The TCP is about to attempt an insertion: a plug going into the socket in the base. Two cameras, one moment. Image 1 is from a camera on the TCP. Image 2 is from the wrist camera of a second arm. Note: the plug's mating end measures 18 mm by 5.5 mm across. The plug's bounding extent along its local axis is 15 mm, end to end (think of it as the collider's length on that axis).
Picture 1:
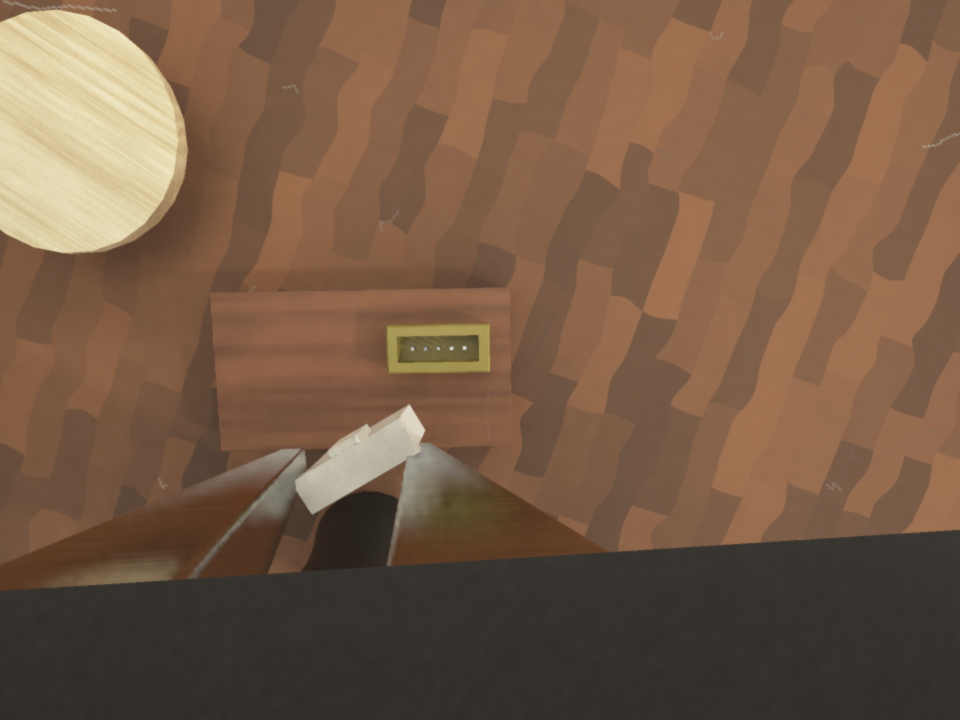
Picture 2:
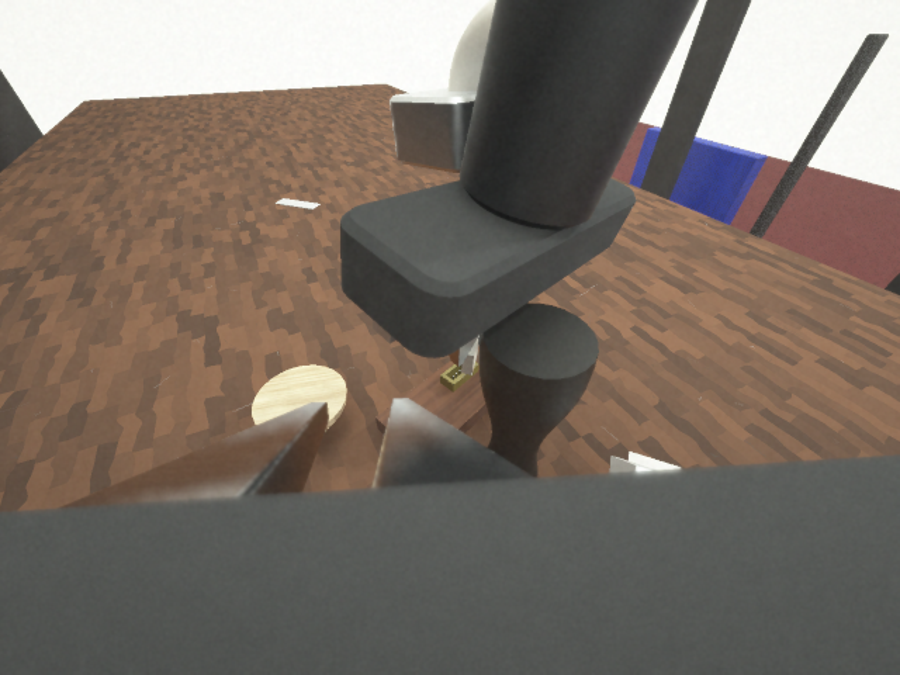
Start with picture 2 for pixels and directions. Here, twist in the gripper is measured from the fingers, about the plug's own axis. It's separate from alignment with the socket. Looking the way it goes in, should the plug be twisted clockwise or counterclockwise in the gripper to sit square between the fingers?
It should be twisted clockwise in the gripper.
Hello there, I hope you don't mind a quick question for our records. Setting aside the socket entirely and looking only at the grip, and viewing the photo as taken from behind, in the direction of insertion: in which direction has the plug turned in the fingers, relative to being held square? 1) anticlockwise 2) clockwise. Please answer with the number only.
1
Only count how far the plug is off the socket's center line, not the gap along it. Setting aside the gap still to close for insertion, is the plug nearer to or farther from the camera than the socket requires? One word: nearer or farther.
nearer
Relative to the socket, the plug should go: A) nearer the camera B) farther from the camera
B
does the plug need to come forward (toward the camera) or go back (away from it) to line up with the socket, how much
back, 16.9 mm
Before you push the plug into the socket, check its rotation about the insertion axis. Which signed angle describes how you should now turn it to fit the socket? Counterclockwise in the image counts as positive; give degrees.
-29.7°
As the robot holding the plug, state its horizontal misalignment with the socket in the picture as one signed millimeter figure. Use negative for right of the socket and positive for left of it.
-5.5 mm
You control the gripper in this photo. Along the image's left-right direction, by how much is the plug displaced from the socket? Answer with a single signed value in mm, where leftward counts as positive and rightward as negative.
-5.5 mm
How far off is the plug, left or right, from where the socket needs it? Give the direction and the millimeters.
5.5 mm right
